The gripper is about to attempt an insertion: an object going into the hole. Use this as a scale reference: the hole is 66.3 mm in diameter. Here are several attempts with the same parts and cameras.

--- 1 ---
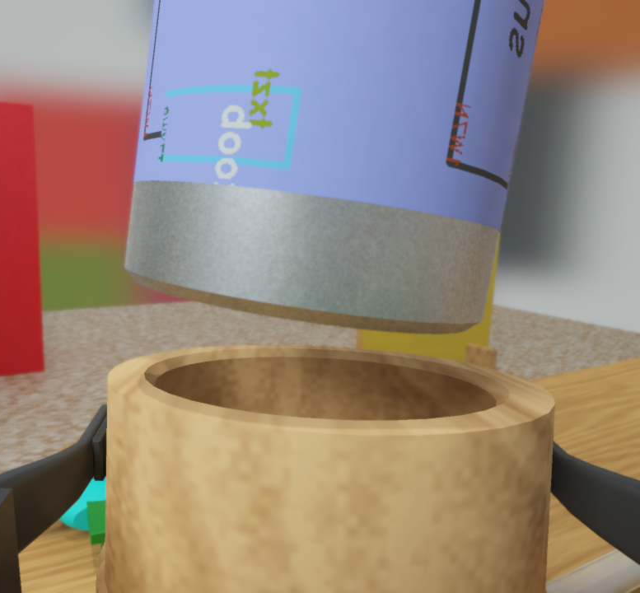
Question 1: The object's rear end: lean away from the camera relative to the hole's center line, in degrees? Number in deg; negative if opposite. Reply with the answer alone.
-3
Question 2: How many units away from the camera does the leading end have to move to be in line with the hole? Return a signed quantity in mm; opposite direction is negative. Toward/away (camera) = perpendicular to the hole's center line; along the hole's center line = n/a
10

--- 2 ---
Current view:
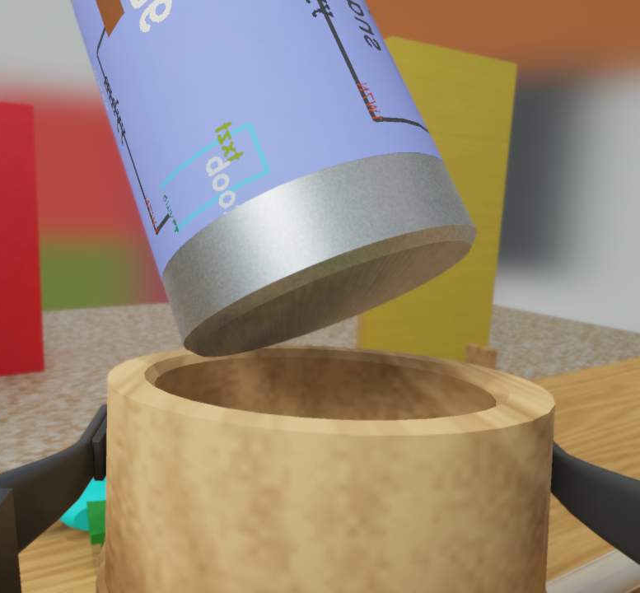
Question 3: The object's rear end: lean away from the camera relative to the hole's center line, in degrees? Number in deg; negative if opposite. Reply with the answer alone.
13
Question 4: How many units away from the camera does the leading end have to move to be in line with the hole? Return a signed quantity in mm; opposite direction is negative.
-4

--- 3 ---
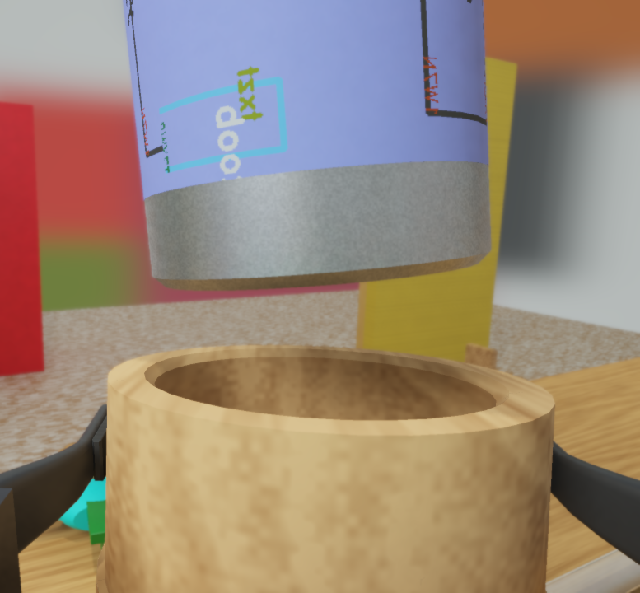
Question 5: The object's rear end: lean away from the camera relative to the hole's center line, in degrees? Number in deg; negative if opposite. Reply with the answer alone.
-5
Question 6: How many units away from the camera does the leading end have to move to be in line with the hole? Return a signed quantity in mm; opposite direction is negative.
3

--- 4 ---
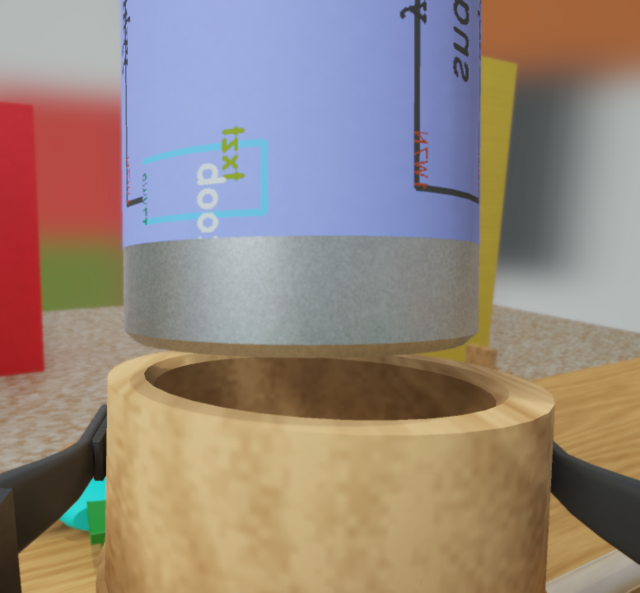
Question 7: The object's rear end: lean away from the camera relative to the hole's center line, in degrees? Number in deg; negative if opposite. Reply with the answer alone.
1
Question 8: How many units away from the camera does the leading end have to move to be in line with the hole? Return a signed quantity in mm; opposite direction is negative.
8

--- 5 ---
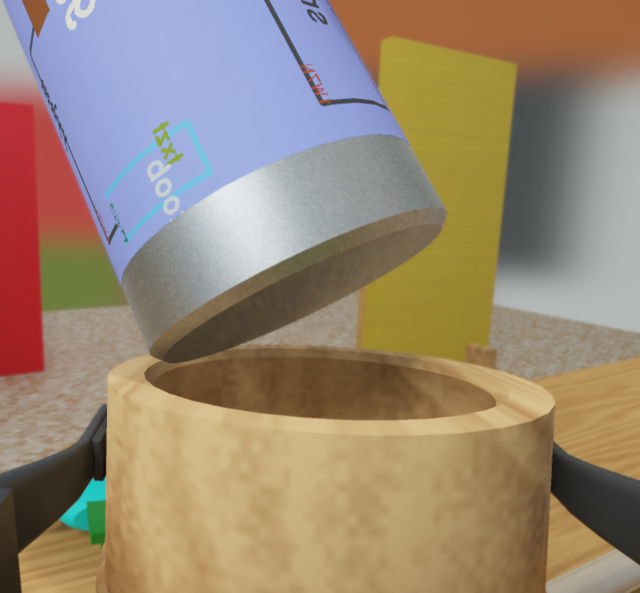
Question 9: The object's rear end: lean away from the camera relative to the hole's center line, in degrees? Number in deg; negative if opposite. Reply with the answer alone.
11
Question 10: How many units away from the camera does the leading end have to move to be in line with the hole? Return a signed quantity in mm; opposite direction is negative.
2

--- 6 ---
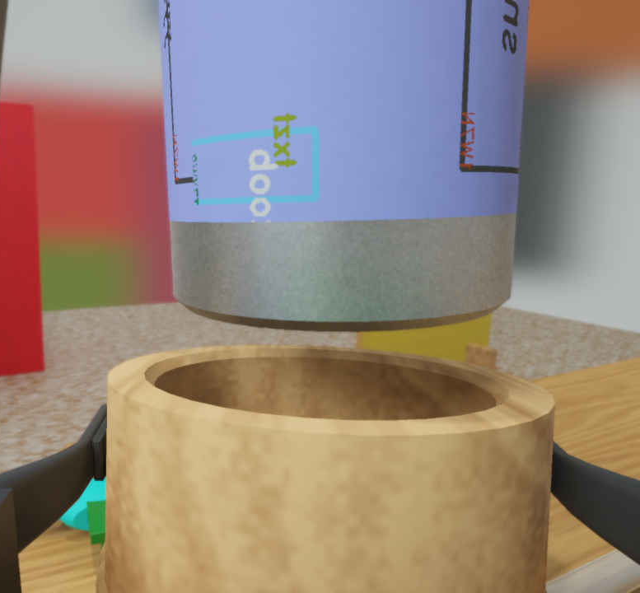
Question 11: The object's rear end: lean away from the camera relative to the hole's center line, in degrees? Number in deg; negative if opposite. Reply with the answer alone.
-8
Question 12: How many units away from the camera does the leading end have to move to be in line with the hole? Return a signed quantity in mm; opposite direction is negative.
1

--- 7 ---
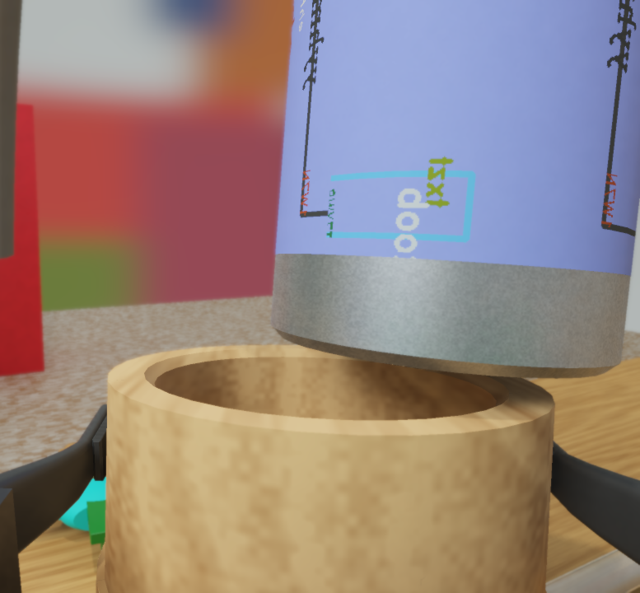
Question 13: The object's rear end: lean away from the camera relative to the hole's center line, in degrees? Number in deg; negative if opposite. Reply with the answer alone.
0

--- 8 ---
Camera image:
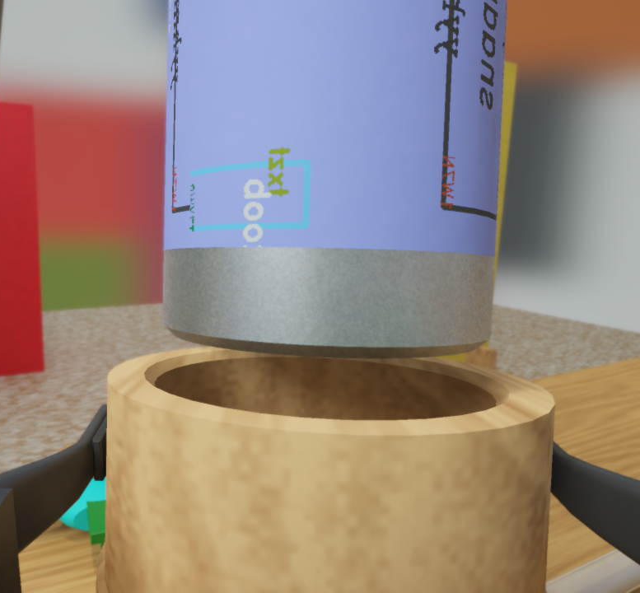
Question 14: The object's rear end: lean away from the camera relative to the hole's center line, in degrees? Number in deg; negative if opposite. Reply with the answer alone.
0
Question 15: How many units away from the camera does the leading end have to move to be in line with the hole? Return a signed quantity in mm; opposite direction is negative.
0
